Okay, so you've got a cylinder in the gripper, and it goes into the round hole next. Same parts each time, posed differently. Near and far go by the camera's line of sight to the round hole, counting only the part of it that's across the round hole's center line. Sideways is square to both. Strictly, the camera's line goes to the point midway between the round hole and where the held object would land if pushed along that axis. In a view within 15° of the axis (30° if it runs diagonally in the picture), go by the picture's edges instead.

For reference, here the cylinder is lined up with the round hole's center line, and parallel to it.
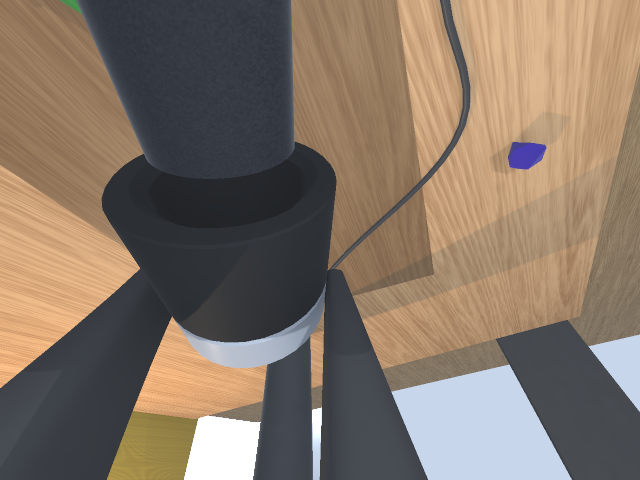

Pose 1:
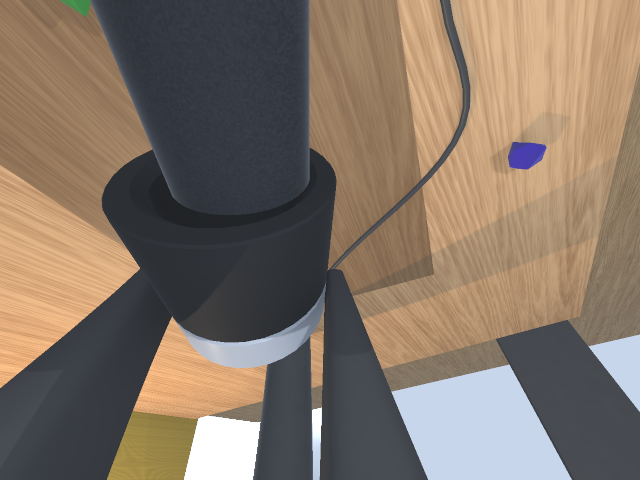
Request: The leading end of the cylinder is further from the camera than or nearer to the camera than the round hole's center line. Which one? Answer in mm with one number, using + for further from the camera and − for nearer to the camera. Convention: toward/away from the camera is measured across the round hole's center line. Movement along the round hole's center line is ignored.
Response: -2.8
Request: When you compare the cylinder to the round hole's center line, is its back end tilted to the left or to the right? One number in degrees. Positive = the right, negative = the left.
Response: -1
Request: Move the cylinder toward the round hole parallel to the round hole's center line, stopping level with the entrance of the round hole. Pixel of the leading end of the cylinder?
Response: (244, 178)
